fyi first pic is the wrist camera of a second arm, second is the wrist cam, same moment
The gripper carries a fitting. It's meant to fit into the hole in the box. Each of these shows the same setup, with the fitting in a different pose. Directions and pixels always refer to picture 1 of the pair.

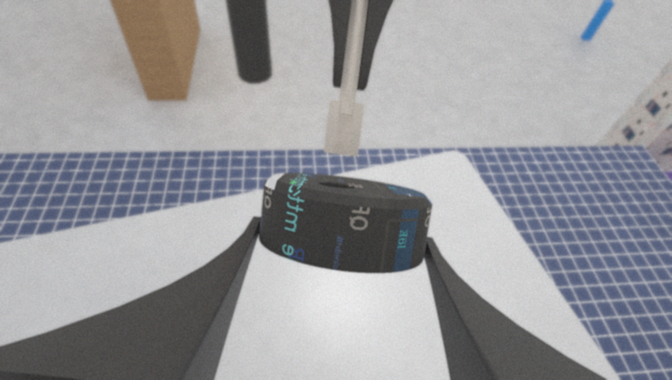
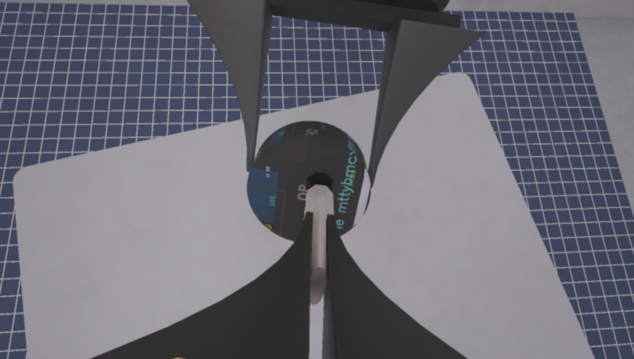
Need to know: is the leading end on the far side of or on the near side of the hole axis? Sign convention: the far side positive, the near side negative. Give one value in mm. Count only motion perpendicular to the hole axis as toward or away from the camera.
0.0
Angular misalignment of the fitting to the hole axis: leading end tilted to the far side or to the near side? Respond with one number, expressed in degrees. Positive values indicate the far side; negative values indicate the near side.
0
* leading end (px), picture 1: (340, 153)
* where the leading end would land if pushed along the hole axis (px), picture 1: (336, 185)
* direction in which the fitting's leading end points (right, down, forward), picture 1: [-0.12, 0.98, 0.15]

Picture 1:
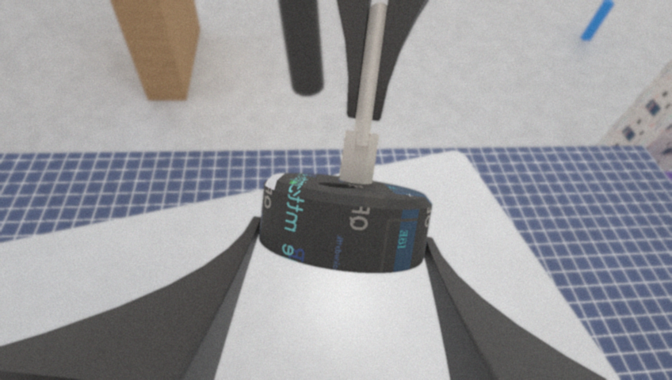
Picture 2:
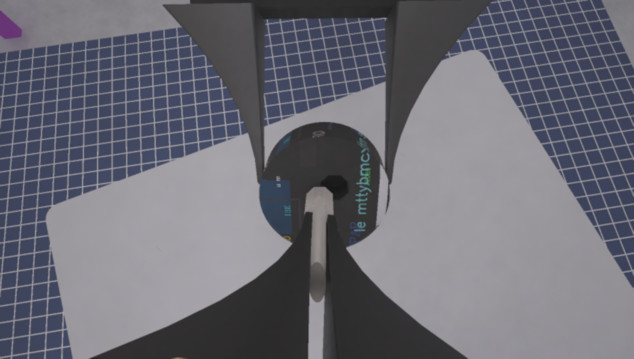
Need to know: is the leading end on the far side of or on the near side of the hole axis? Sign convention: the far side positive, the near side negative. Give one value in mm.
3.3
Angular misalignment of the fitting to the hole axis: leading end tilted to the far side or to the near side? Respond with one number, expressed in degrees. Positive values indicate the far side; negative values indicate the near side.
3
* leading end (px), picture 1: (355, 180)
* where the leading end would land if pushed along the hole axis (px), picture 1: (354, 185)
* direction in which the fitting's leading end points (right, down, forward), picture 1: [-0.12, 0.97, 0.19]

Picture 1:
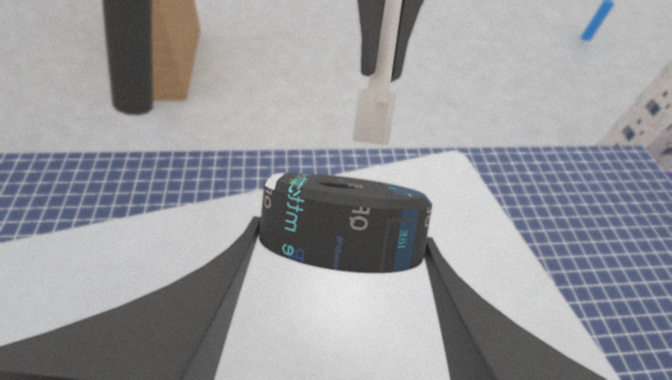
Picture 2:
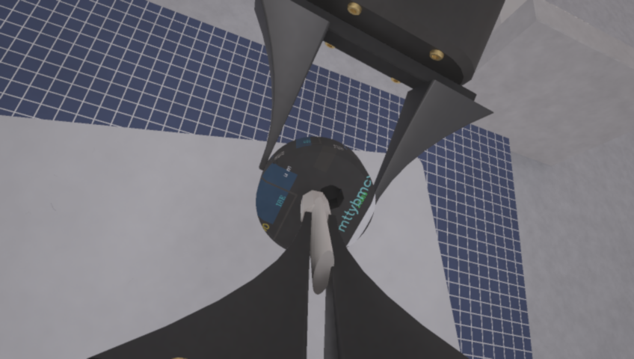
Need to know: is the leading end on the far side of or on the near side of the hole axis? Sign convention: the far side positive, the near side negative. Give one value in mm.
0.7
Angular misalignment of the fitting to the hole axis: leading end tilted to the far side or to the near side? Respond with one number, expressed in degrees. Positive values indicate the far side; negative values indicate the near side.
0
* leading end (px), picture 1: (370, 143)
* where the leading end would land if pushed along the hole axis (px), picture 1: (364, 188)
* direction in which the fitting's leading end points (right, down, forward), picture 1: [-0.12, 0.98, 0.15]
